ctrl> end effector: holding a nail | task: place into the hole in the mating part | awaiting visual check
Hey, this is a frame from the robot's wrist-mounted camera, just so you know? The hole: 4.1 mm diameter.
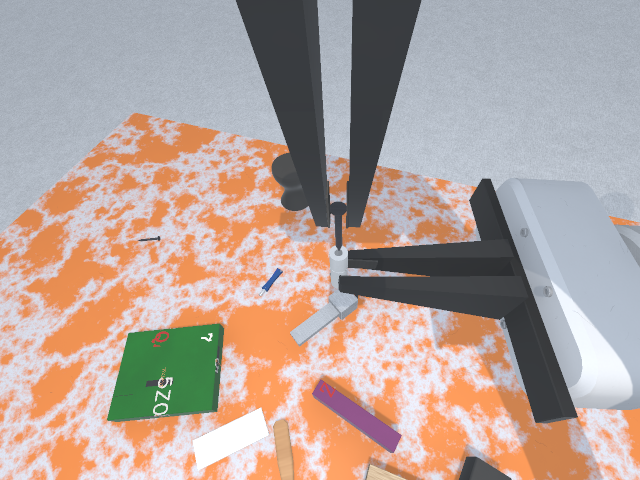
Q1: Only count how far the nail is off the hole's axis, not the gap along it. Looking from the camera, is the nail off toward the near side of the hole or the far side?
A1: Near side
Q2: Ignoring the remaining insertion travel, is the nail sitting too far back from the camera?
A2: No.
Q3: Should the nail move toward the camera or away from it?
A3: away
